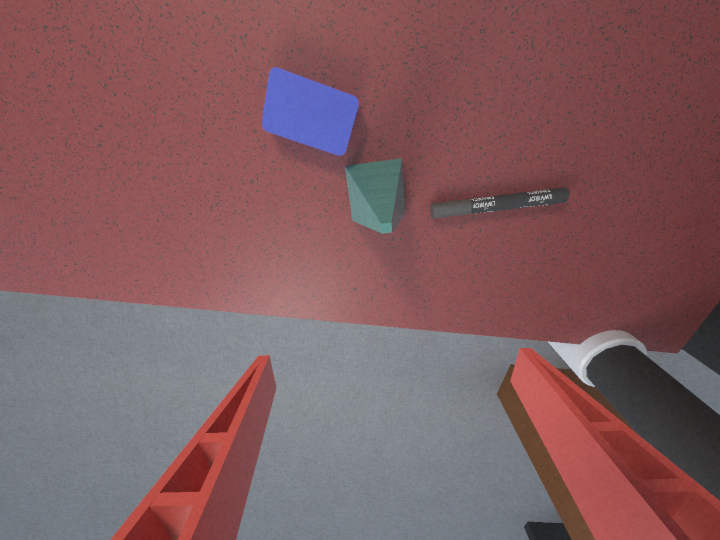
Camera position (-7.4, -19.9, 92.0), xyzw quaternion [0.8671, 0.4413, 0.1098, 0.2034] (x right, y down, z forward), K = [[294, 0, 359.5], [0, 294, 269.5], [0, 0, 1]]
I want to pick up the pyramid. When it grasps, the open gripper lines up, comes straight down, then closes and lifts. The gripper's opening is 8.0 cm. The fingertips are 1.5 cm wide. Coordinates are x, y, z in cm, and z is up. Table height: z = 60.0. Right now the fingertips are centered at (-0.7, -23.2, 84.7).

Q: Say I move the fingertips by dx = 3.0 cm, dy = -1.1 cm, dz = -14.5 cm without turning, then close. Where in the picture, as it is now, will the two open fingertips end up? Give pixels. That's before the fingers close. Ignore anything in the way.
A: (333, 264) and (431, 262)

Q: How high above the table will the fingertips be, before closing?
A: 10.2 cm

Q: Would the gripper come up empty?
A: Yes

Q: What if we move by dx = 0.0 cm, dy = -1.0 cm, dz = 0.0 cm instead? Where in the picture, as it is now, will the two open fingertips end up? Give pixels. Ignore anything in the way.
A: (252, 384) and (487, 377)
